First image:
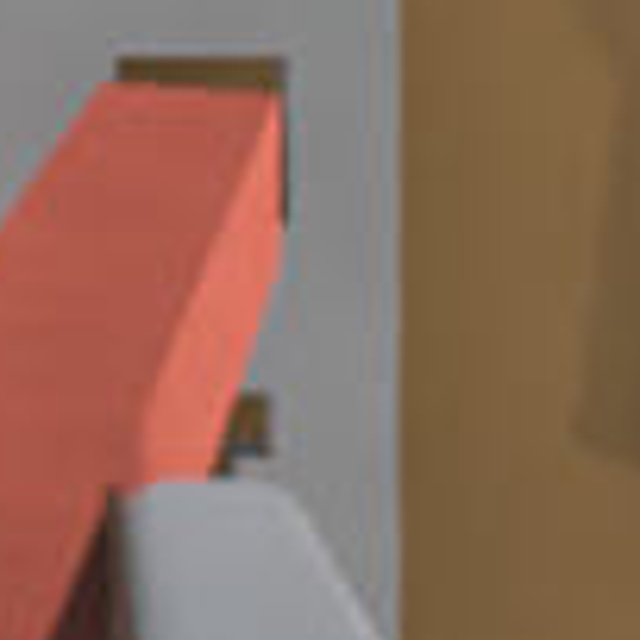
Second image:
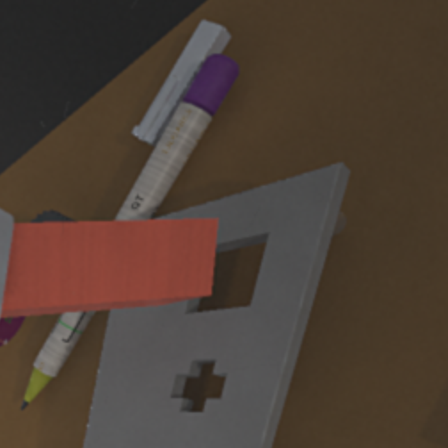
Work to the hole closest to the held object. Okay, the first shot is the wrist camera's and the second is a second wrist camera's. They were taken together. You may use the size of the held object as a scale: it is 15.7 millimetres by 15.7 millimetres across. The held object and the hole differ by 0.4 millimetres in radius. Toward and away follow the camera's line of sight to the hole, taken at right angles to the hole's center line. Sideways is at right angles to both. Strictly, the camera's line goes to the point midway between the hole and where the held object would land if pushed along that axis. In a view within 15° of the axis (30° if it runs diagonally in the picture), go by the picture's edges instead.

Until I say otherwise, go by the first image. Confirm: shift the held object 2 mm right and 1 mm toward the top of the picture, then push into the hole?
No. Swing the held object's tail end 16° right and 13° toward the top of the picture, pivoting on its tip. Then make that move, and slide it straight in.
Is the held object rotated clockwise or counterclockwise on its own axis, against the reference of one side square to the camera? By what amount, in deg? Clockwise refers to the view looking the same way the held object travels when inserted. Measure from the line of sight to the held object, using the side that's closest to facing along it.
counterclockwise, 25°
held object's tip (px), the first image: (190, 172)
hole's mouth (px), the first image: (202, 140)
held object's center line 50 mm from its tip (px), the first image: (27, 496)
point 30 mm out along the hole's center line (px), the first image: (235, 200)
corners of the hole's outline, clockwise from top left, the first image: (117, 55), (287, 55), (287, 226), (117, 226)
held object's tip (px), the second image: (187, 265)
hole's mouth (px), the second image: (224, 275)
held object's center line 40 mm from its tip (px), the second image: (43, 273)
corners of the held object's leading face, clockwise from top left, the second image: (165, 238), (218, 218), (211, 294), (161, 305)
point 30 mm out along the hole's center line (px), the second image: (159, 239)
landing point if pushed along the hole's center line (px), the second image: (214, 280)
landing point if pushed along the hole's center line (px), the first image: (179, 147)
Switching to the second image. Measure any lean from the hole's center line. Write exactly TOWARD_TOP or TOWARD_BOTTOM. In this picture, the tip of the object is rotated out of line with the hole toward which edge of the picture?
TOWARD_TOP
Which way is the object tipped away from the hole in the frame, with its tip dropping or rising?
rising
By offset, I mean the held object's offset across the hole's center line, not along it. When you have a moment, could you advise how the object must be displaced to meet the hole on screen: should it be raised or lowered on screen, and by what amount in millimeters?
Raised, 2 mm
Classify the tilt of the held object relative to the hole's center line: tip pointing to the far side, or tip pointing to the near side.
near side
